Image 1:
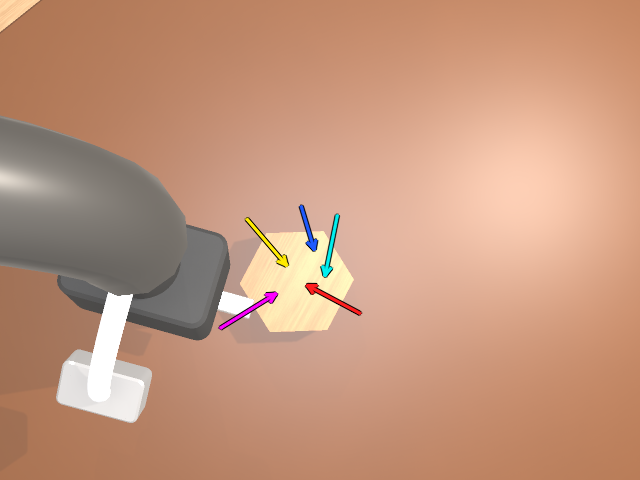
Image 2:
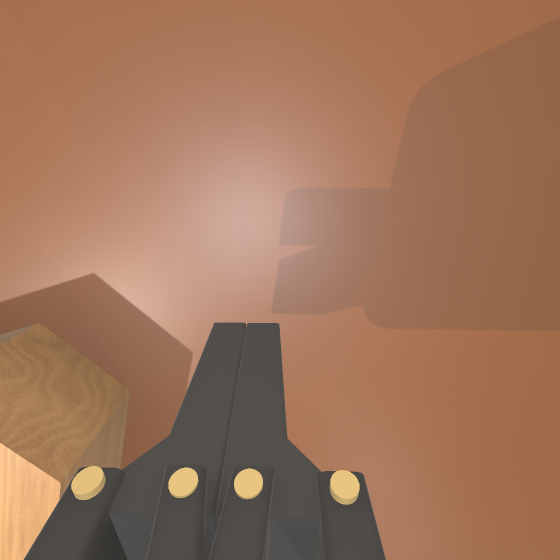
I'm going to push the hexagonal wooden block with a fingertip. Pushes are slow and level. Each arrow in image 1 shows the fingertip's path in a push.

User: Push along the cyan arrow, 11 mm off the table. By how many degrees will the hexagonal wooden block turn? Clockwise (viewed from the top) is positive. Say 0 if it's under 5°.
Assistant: 19

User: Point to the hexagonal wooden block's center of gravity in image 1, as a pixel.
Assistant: (297, 280)
